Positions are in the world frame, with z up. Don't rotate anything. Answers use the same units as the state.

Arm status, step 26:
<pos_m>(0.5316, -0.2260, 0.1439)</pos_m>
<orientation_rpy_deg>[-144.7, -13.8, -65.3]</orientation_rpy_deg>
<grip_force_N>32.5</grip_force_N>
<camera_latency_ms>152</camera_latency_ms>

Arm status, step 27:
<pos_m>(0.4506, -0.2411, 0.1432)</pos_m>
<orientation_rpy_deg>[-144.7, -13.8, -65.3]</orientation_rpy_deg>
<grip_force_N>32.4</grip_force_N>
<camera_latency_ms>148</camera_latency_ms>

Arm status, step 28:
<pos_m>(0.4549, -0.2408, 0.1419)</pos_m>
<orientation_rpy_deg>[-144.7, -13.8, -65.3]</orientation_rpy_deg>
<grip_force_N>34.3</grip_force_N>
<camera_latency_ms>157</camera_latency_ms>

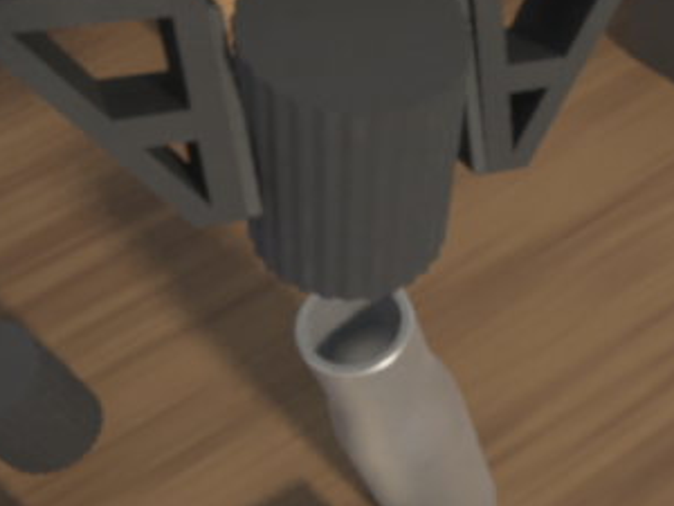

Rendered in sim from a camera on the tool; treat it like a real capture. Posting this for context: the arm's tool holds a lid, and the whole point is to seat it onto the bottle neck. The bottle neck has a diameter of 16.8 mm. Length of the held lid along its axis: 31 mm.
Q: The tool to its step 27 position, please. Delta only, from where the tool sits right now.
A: (-0.0043, -0.0003, 0.0013)
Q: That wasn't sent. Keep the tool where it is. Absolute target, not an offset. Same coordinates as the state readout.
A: (0.4549, -0.2408, 0.1419)
